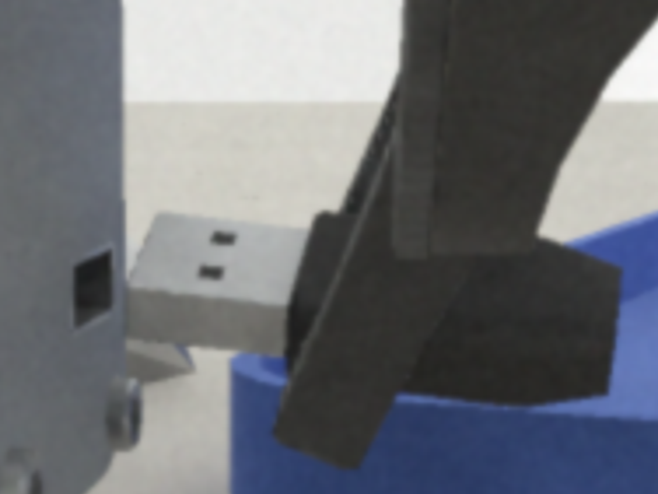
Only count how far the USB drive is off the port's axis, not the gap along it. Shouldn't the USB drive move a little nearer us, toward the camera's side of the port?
No
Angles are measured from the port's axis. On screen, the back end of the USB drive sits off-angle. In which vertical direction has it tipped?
Down
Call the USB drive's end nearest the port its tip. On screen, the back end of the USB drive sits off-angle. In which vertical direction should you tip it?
Up
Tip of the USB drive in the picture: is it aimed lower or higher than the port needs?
higher
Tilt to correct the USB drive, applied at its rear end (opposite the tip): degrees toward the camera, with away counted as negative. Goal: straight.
3.4°
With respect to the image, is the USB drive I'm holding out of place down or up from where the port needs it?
up
